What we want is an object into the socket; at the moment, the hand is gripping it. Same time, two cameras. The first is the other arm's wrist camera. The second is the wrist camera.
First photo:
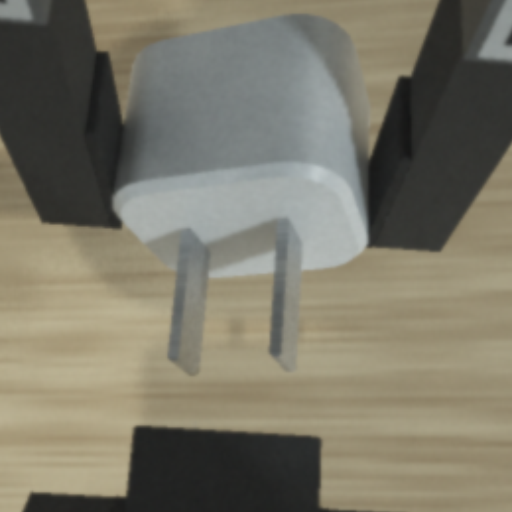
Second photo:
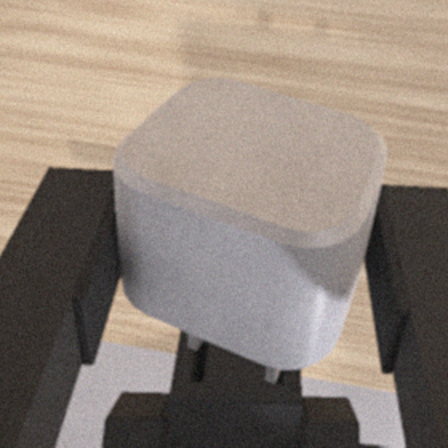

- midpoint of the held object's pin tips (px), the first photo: [231, 366]
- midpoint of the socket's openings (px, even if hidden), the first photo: [227, 441]
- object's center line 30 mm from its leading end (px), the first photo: [249, 152]
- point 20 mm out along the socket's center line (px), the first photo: [237, 289]
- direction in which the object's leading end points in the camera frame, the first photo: [-0.07, 0.95, -0.29]
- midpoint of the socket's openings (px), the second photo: [238, 361]
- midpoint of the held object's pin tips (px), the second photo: [239, 348]
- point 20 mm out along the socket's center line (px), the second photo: [243, 280]
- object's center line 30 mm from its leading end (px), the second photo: [252, 203]
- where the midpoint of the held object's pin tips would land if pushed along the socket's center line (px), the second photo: [237, 380]
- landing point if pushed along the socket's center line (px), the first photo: [227, 436]

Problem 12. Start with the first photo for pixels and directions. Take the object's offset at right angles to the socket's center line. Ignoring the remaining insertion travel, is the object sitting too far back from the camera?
No.

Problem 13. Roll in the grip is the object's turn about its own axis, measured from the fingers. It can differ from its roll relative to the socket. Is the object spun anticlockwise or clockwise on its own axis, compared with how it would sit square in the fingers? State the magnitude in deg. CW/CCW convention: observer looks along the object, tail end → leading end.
clockwise, 21°

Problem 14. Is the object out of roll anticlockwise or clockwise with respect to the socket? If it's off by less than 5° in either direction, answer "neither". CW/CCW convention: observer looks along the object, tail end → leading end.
clockwise

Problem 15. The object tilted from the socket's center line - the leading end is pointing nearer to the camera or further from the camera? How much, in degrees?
0°

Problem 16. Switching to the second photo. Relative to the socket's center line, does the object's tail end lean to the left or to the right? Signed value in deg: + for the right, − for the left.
1
